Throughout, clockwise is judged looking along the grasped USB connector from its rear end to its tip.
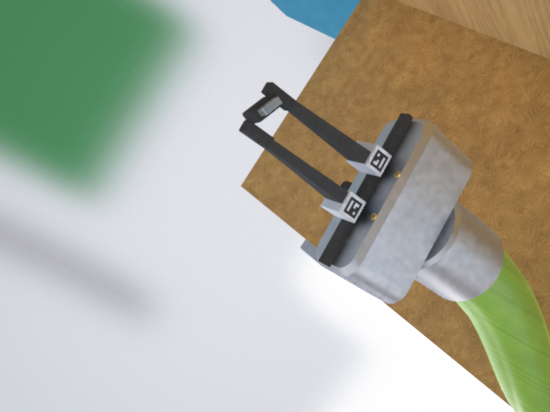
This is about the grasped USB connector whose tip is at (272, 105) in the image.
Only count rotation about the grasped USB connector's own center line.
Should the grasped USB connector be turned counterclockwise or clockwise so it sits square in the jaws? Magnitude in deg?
clockwise, 22°

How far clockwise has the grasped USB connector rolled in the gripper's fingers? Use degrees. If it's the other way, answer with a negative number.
-22
